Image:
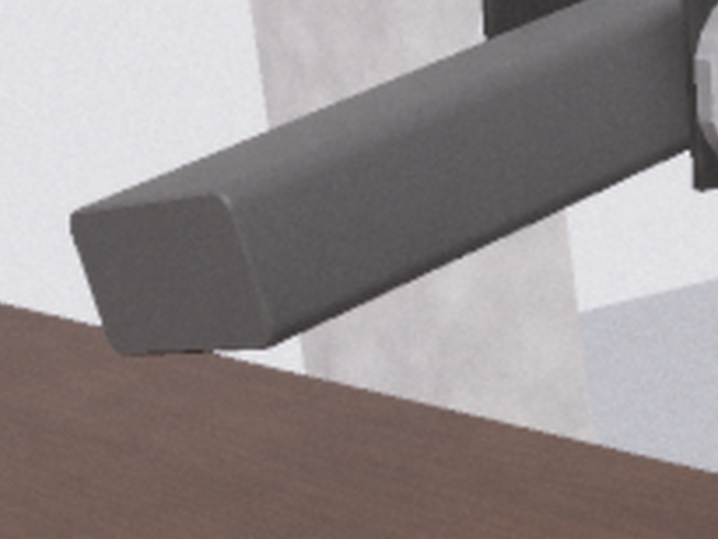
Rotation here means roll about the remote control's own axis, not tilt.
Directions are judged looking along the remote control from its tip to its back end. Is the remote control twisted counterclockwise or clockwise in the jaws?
Counterclockwise
